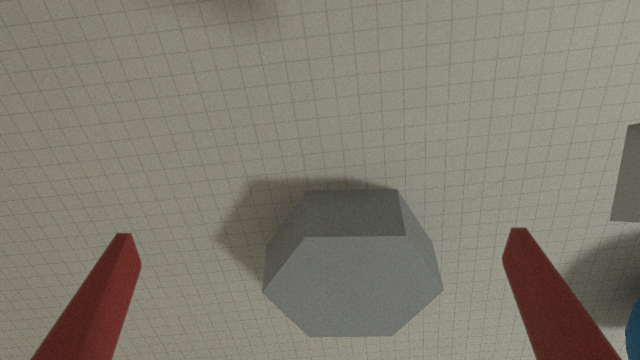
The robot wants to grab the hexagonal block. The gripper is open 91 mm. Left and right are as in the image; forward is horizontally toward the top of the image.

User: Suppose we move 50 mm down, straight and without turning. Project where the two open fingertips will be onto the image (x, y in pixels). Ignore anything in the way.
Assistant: (178, 132) and (461, 127)

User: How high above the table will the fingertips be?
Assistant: 27 mm

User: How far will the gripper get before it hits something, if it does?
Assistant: All the way
